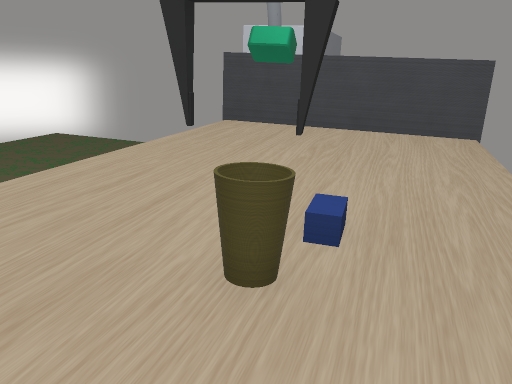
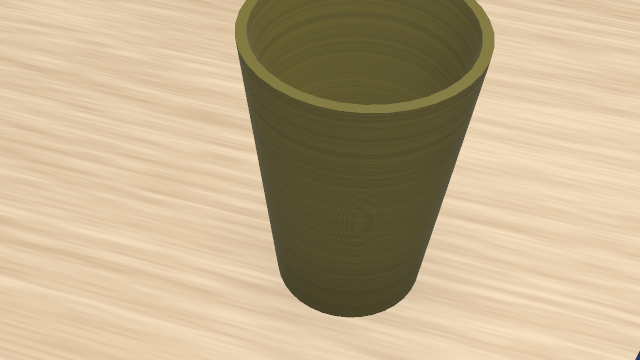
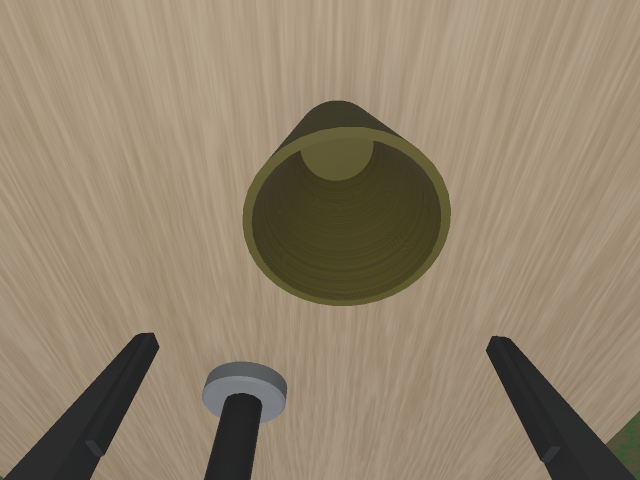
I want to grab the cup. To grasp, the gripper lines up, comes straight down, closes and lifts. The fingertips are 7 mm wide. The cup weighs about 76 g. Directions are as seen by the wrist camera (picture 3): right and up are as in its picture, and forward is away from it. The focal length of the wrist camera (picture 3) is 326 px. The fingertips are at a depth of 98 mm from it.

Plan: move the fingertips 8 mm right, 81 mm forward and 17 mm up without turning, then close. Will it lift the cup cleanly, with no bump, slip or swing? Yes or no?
No
